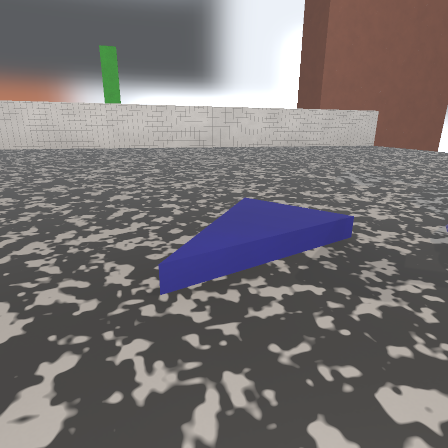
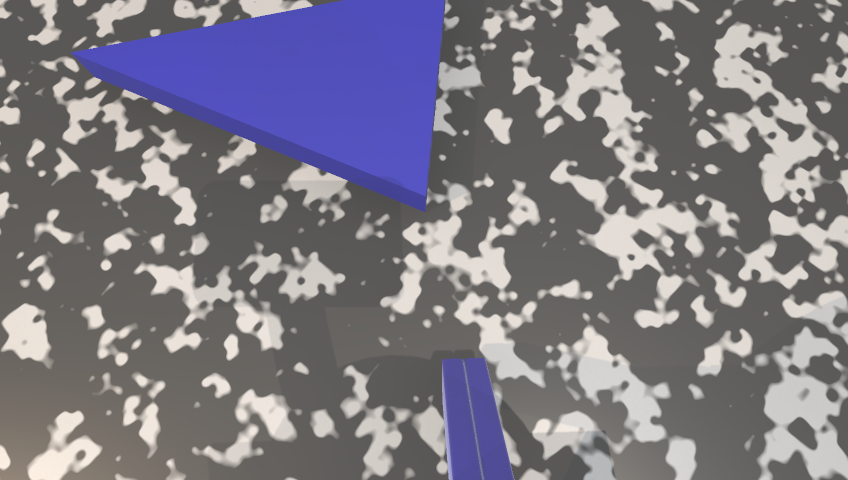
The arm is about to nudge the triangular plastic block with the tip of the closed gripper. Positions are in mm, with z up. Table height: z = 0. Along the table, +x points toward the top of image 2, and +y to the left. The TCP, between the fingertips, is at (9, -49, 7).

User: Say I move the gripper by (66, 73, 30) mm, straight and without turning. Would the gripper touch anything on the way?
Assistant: No
